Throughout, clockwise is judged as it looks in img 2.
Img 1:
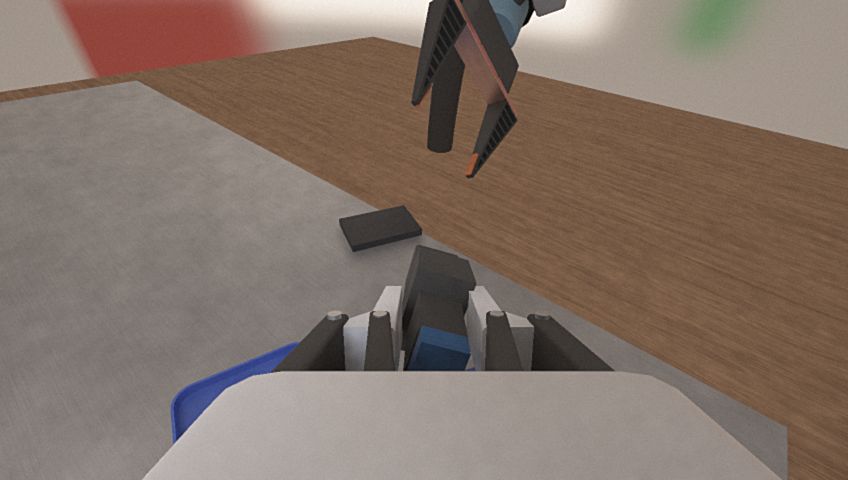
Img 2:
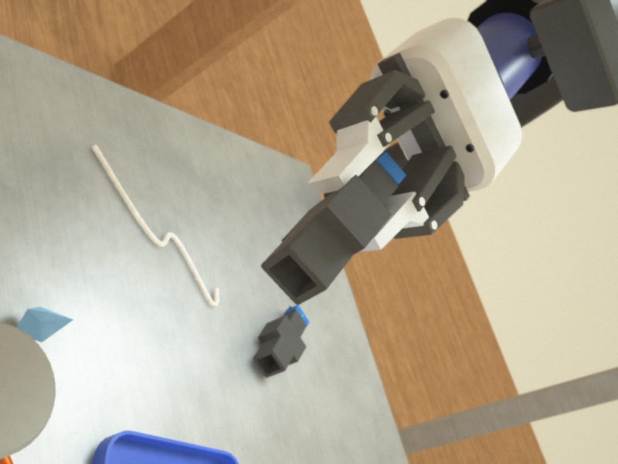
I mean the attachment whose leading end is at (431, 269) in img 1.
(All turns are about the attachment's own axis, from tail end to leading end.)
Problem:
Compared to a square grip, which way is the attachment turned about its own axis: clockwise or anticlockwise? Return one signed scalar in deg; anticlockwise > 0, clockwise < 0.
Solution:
+16
